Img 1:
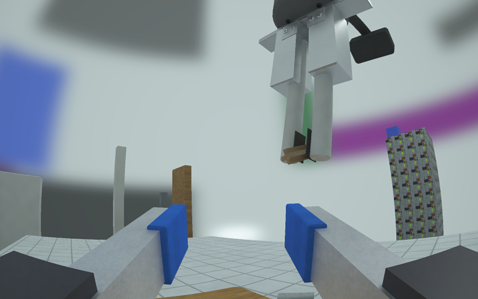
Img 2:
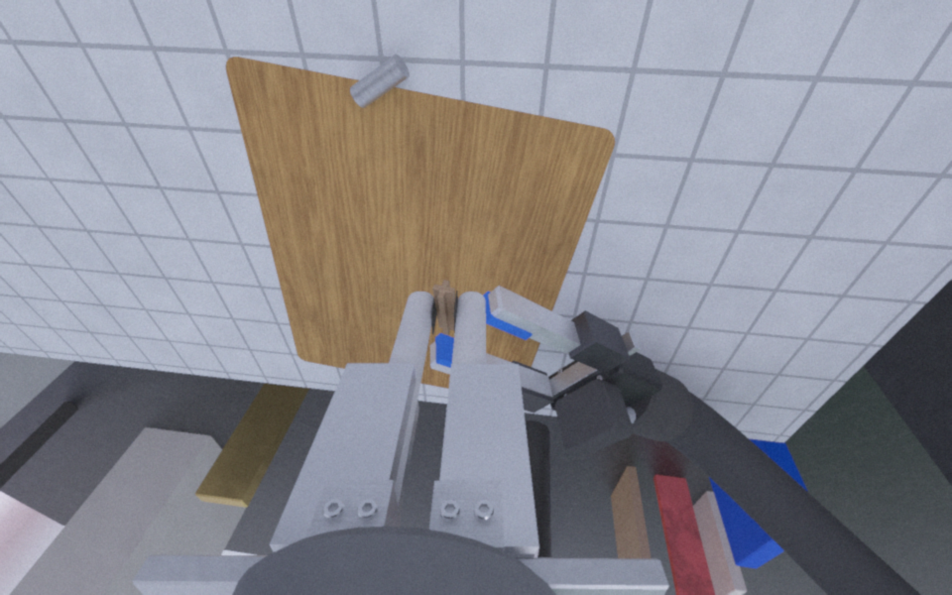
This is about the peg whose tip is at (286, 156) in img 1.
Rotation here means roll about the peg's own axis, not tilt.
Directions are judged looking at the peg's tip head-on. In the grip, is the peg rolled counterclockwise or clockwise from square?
Counterclockwise
